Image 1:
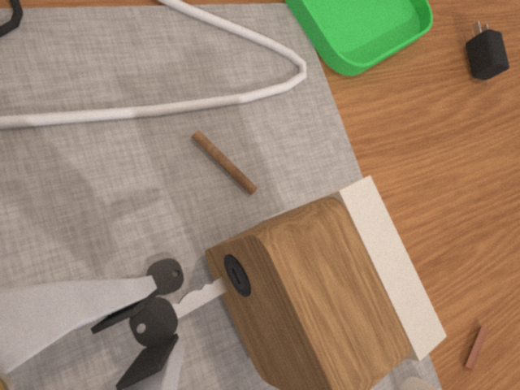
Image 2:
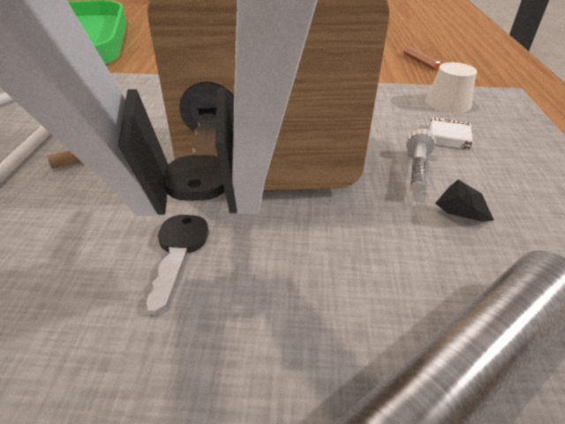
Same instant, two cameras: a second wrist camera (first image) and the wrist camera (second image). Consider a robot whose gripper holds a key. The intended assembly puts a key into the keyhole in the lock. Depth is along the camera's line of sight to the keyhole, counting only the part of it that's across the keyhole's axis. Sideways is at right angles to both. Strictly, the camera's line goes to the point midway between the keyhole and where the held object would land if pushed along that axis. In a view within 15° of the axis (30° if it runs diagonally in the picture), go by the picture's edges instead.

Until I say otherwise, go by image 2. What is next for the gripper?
It's lined up and straight, so slide it straight in.
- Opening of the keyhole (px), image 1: [236, 276]
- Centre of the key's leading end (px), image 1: [229, 279]
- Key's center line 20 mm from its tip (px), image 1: [192, 300]
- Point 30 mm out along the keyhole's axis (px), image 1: [179, 306]
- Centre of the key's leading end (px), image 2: [208, 116]
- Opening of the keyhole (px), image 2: [209, 111]
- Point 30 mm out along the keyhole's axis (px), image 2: [200, 153]
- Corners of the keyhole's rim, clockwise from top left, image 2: [197, 108], [220, 107], [220, 114], [198, 114]
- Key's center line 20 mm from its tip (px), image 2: [203, 144]
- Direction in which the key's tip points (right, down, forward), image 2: [-0.05, -0.65, 0.76]
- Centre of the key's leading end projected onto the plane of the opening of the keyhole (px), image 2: [209, 111]
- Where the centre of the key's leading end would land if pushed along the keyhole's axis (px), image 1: [235, 276]
